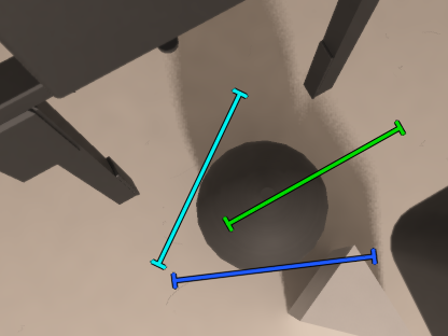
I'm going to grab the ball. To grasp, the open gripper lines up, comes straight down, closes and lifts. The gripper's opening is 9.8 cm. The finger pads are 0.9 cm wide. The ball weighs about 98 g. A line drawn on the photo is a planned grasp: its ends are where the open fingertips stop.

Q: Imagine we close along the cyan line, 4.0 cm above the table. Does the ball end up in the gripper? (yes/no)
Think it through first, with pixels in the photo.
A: Open fingertips: [158, 264] and [240, 93]
Way in: clear.
The fingers overlap it by 0.8 cm from their tips.
They only catch its edge, so the first finger pushes it aside.
Answer: no
